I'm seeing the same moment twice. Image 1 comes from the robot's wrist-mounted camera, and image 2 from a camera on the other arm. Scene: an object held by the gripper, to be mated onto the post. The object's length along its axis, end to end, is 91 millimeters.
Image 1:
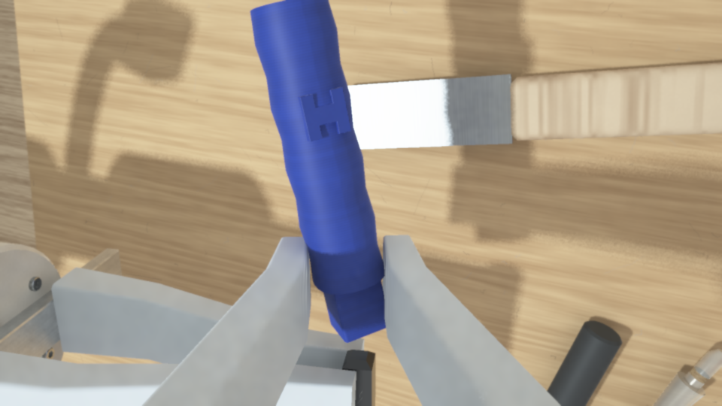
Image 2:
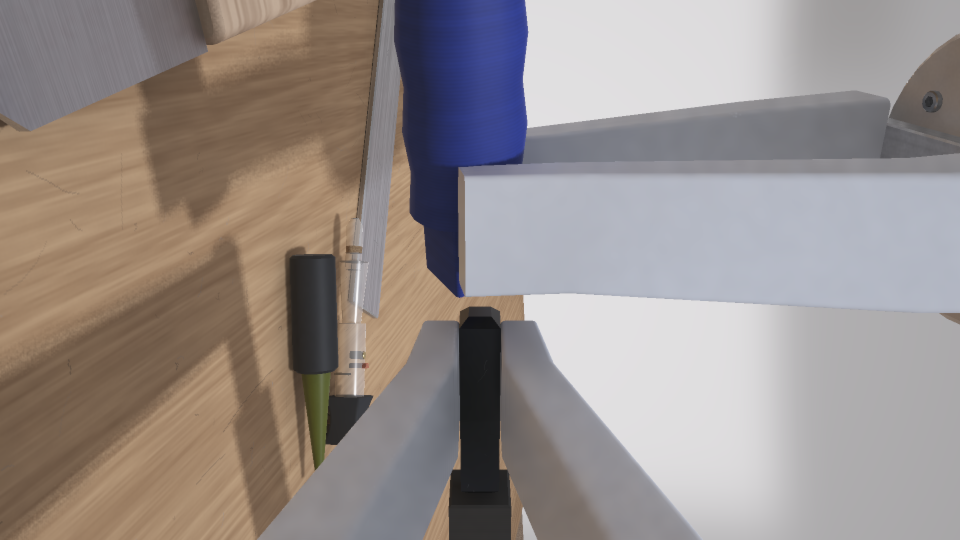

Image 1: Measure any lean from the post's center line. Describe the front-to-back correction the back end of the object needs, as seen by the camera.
Leaning toward the camera

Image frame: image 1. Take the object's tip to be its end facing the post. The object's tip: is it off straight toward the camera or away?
Toward, by 3°.

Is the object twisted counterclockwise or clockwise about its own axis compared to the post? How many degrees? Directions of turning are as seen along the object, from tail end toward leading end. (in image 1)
counterclockwise, 31 degrees

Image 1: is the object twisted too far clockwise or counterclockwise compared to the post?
counterclockwise

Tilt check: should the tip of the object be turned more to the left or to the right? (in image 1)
left

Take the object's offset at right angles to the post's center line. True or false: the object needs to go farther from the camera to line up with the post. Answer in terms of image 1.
False

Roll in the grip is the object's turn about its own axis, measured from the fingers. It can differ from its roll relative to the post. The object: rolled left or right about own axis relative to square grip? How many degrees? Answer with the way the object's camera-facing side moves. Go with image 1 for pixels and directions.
right, 20 degrees
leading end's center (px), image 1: x=360, y=325
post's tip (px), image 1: x=359, y=354
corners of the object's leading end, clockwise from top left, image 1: x=330, y=324, x=372, y=308, x=391, y=326, x=346, y=344
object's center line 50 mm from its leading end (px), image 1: x=323, y=162
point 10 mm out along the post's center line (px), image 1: x=358, y=325
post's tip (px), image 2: x=479, y=311
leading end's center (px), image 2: x=470, y=272
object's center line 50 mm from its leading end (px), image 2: x=461, y=31
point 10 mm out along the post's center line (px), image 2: x=479, y=267
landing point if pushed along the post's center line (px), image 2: x=471, y=311
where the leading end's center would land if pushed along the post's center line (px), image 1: x=360, y=351
